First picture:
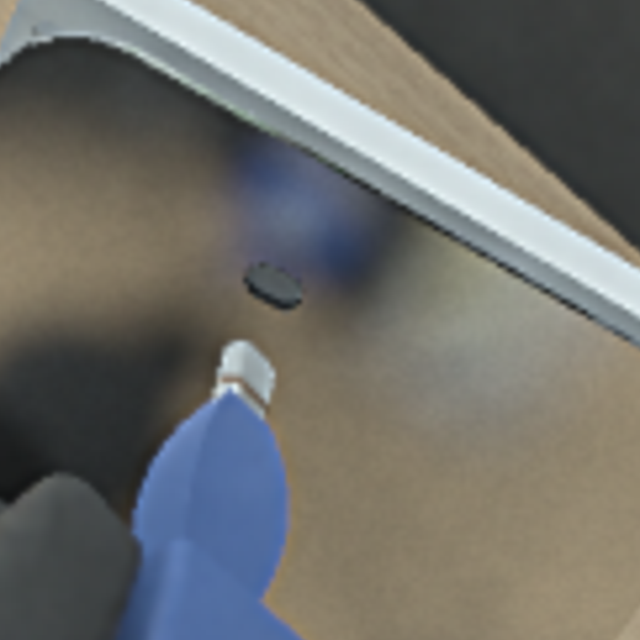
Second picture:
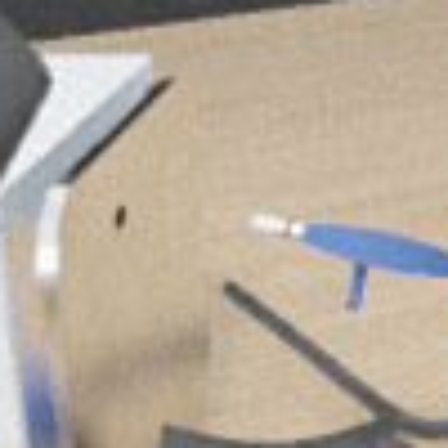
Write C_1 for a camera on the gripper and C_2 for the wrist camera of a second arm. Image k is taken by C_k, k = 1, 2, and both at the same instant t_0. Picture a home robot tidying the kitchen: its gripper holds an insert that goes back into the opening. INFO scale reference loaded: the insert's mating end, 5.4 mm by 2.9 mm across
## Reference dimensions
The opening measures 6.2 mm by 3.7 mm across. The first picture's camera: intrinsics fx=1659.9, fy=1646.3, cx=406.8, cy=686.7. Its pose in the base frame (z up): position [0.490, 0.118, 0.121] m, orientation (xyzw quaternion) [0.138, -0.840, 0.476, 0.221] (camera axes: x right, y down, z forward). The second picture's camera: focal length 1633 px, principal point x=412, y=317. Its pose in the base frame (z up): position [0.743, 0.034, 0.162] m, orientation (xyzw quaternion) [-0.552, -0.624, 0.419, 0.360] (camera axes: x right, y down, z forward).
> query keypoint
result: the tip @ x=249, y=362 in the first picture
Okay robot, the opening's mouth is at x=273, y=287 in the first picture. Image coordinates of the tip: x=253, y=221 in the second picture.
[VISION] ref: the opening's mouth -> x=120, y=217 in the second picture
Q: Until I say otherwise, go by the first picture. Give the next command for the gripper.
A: Swing the insert's tail end 14 degrees closer to the camera, pivoting on its tip. Twist it 21 degrees counterclockwise, as seen from its tail end. Then guide it straight in.
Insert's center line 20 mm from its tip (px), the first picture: x=218, y=493
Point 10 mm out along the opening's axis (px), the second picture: x=175, y=219
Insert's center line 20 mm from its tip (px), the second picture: x=364, y=246
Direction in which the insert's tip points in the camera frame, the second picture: [-0.98, -0.22, -0.04]
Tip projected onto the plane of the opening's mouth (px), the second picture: x=119, y=217
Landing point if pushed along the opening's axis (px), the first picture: x=271, y=285

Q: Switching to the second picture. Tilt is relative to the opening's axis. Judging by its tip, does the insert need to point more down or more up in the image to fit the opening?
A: down

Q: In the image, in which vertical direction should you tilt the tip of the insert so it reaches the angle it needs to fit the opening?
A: Down

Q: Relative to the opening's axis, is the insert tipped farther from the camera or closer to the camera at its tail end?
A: Farther
